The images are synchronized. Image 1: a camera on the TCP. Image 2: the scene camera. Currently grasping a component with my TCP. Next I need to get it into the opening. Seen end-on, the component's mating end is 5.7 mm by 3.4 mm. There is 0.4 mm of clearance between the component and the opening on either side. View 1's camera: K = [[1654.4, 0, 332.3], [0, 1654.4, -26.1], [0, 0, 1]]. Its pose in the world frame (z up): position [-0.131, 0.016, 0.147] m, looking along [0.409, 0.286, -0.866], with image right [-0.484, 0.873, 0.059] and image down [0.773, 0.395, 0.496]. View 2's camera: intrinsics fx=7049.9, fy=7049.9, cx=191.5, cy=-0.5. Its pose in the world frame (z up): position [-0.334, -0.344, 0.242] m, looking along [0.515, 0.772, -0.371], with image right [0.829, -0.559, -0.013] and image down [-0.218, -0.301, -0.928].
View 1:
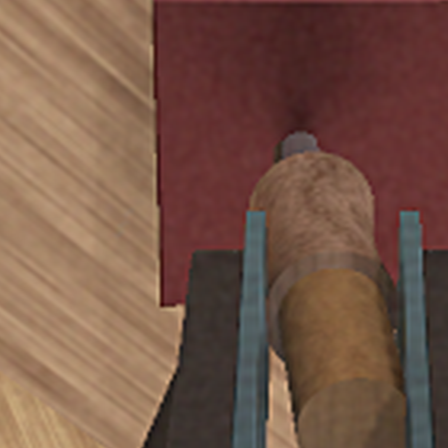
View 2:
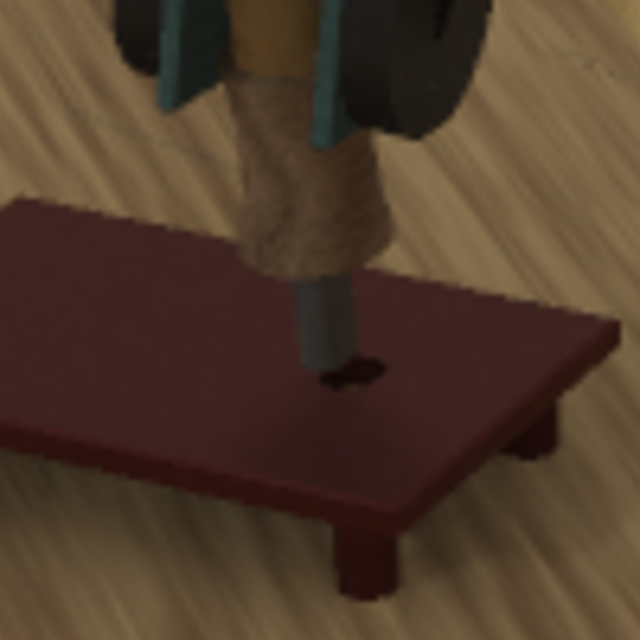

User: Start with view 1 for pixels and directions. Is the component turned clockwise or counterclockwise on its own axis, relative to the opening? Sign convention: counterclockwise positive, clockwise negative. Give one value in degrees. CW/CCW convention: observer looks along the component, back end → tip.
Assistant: 1.8
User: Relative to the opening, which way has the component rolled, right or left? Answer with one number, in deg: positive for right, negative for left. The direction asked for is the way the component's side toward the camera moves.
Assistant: -1.8
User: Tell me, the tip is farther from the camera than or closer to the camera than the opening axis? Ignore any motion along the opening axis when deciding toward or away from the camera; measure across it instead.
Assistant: Closer
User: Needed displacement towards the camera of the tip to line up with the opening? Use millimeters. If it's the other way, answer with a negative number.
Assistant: -2.8
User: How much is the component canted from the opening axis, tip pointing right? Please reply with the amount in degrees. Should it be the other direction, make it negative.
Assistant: -3.9
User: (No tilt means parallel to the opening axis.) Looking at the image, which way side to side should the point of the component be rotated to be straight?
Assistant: Right
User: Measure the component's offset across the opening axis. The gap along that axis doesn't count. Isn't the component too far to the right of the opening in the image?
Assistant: Yes
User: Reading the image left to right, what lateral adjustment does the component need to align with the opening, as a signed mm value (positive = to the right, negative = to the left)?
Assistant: -0.7 mm
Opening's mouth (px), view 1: (293, 163)
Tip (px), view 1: (299, 156)
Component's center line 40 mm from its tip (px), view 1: (352, 417)
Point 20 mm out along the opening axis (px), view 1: (302, 292)
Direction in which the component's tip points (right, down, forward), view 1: [-0.12, -0.42, 0.90]
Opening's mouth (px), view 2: (352, 373)
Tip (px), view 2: (330, 356)
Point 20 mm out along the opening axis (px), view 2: (351, 139)
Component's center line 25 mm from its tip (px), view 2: (297, 68)
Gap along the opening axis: 2.6 mm
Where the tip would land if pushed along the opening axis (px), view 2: (330, 386)
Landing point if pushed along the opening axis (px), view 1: (298, 141)
